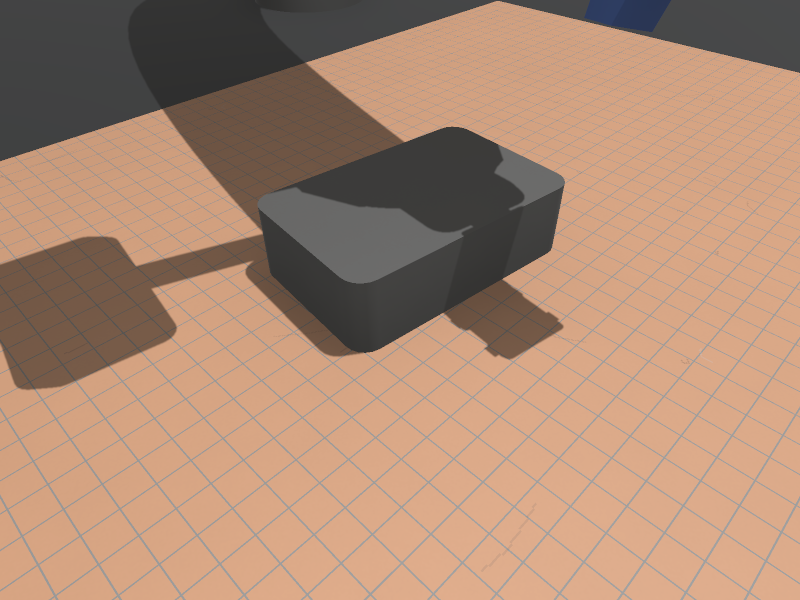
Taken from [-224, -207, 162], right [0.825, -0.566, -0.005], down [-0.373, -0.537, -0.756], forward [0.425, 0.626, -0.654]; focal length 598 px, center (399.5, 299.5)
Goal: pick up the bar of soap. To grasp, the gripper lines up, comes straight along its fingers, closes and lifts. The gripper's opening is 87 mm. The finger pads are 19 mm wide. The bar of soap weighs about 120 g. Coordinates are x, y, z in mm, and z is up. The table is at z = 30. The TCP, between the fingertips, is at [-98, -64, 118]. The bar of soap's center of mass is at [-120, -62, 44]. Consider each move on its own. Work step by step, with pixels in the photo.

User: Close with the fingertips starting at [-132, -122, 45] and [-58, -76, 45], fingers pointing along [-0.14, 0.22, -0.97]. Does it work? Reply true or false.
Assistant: Open fingertips: [500, 330] and [565, 186]
Their height above the table: 15 mm
Way in: clear.
The fingers overlap it by 12 mm from their tips.
They meet a corner or a slope.
That's too steep for friction to hold.
Answer: false

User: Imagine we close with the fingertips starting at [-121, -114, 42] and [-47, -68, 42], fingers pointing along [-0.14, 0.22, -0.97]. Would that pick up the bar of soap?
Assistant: Open fingertips: [510, 308] and [570, 176]
Their height above the table: 12 mm
Way in: clear.
The fingers overlap it by 15 mm from their tips.
They only catch its edge, so the first finger pushes it aside.
Answer: No.
